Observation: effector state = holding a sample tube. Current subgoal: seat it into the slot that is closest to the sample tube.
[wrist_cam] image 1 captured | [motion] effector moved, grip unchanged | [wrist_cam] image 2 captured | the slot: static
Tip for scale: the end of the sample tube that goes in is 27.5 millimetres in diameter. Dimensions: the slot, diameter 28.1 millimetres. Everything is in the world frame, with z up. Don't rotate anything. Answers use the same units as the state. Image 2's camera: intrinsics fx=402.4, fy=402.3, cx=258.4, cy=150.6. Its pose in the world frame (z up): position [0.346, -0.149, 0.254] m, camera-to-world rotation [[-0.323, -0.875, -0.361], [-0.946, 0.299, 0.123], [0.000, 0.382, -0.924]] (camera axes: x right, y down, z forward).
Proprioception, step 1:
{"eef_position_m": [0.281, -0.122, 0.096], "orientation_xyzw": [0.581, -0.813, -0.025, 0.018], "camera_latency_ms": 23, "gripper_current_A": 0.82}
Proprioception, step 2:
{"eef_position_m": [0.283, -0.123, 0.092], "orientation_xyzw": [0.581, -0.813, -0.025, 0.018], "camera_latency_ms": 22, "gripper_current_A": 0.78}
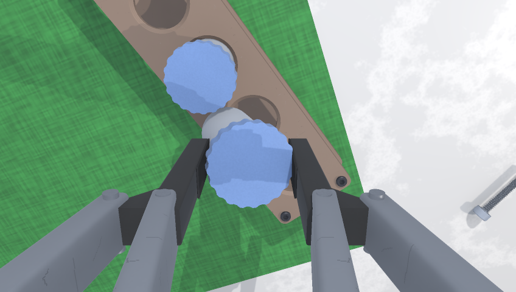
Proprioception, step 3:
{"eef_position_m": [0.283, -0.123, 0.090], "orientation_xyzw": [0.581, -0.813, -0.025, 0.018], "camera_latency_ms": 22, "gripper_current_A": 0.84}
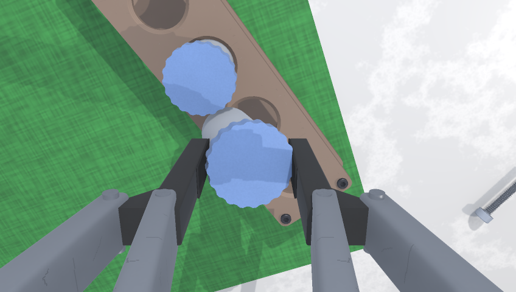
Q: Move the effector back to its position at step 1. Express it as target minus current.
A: [-0.002, 0.001, 0.006]
